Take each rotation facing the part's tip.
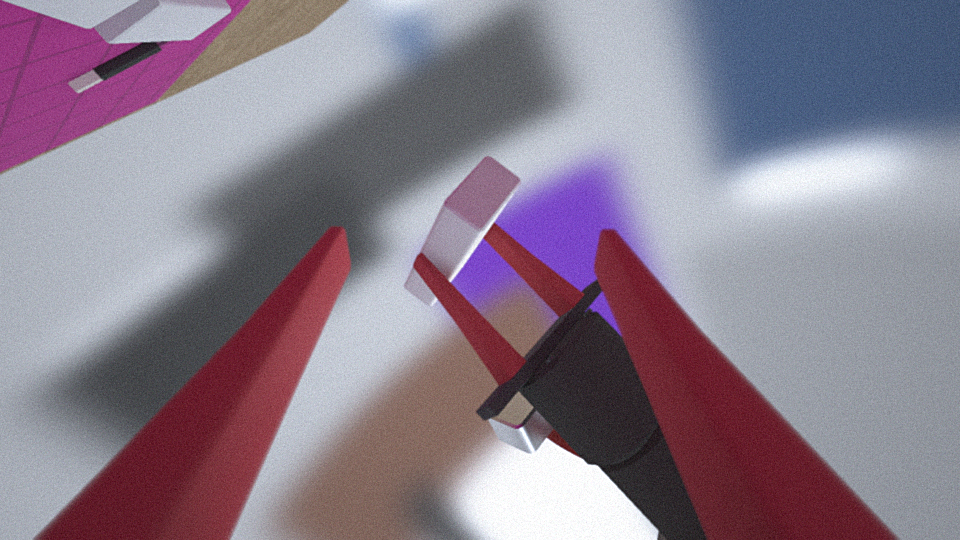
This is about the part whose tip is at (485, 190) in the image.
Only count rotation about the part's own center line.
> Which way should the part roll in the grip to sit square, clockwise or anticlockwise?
Clockwise

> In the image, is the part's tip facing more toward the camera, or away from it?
Toward
